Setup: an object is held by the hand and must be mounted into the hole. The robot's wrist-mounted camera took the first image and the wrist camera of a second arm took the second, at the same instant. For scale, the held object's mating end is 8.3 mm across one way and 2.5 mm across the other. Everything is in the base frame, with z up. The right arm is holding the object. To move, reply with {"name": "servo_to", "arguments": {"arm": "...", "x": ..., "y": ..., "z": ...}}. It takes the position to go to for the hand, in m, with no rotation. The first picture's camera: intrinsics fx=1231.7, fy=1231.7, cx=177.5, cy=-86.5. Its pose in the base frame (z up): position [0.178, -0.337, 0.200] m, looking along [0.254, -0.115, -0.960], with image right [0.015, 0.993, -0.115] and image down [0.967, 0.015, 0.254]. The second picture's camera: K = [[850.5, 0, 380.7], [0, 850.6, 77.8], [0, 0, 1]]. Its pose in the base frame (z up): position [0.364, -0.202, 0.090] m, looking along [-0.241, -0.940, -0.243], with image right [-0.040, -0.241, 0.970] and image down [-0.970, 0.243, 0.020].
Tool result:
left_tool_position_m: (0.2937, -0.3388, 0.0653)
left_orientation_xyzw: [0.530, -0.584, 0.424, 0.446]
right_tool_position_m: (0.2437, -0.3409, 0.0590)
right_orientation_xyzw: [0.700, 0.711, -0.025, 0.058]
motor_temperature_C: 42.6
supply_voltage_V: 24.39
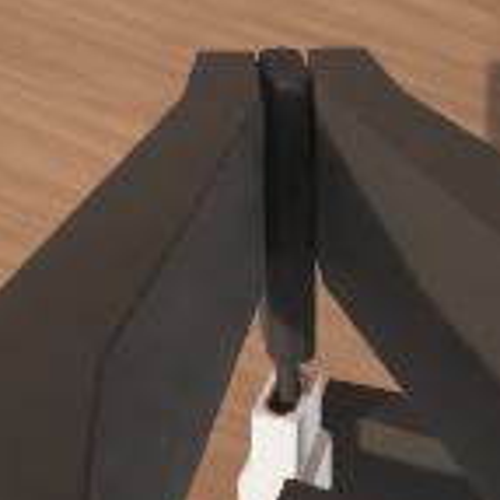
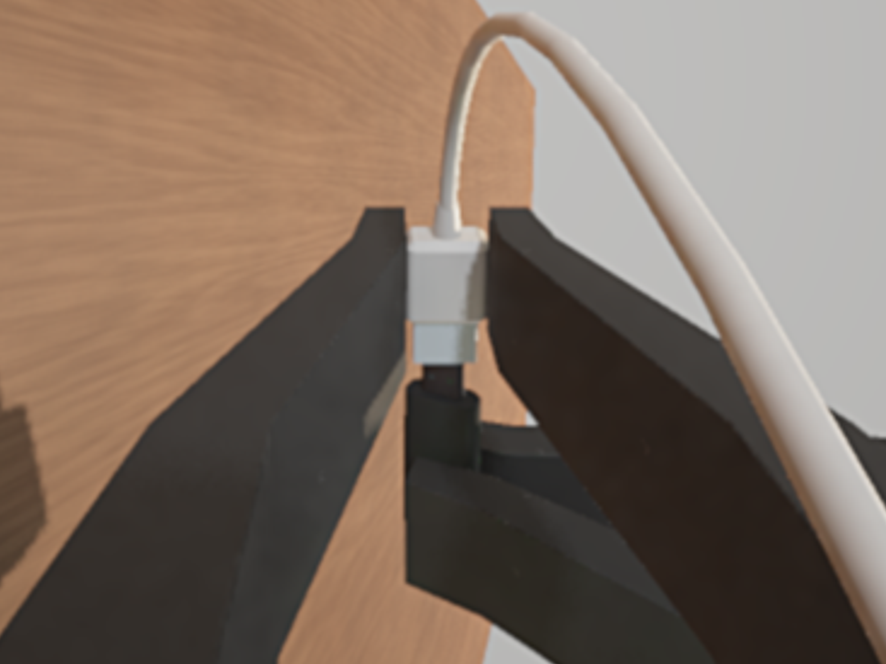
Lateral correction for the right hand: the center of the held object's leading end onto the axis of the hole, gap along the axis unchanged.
{"name": "servo_to", "arguments": {"arm": "right", "x": 0.2437, "y": -0.3409, "z": 0.0590}}

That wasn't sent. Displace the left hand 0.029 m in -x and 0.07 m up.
{"name": "servo_to", "arguments": {"arm": "left", "x": 0.2647, "y": -0.3388, "z": 0.1353}}
